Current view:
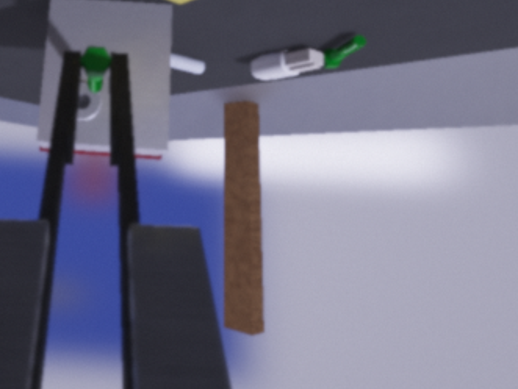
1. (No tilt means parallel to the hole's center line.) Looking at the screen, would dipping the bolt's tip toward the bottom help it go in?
No
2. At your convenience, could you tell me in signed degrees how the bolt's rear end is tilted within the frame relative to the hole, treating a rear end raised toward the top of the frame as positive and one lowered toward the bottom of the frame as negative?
+3°
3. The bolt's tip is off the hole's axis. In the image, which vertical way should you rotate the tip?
Up
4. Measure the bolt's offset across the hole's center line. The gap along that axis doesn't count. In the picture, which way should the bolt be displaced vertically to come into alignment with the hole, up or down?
Down
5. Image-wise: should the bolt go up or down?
Down
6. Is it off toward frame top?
Yes
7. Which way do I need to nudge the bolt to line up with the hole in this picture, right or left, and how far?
Left, 5 mm
